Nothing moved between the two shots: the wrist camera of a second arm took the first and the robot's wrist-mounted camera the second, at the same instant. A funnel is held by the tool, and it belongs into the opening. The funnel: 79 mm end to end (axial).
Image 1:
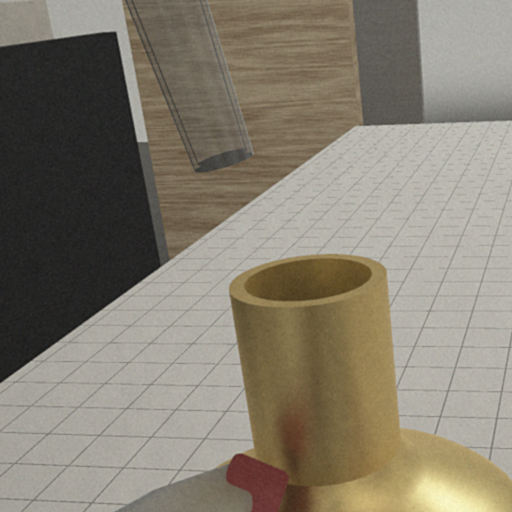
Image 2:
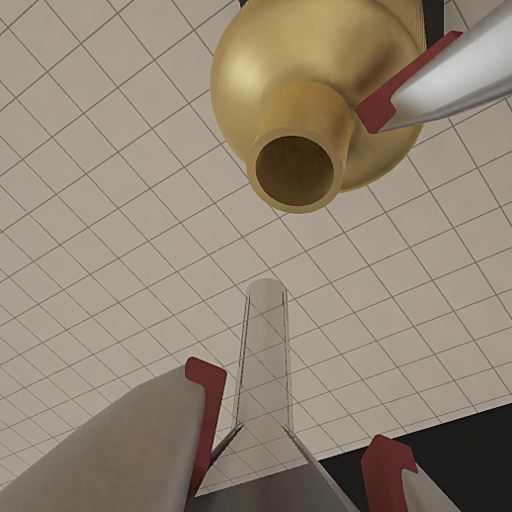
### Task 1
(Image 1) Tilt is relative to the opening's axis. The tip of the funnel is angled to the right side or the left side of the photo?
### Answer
It is angled to the right side.

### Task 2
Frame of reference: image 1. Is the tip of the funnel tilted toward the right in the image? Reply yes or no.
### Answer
yes

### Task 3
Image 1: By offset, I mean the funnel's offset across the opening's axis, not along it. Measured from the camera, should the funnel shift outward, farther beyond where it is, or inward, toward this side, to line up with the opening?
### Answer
Inward

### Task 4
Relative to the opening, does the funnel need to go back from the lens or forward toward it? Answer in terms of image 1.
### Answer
Forward toward the lens, 22 mm.

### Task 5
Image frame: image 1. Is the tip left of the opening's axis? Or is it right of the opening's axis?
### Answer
Left

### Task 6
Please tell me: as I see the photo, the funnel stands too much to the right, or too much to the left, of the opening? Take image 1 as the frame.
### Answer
Too much to the left
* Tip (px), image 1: (224, 162)
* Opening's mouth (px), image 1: (308, 278)
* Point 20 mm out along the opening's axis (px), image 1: (290, 126)
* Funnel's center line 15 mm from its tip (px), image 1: (188, 61)
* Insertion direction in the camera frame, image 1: [0.06, 0.92, 0.38]
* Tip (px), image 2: (266, 292)
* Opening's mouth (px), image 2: (294, 172)
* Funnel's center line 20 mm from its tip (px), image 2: (264, 366)
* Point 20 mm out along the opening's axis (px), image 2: (278, 223)
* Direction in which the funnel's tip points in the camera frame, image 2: [-0.01, -0.66, 0.75]
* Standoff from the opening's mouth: 12 mm
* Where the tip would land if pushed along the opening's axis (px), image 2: (276, 259)
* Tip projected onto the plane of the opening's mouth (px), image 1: (236, 241)

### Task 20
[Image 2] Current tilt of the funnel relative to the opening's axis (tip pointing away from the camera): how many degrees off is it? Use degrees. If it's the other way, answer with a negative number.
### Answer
-4

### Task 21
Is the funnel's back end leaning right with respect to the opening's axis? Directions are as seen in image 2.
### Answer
Yes

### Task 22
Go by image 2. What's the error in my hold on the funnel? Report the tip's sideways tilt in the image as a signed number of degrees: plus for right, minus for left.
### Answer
-10°
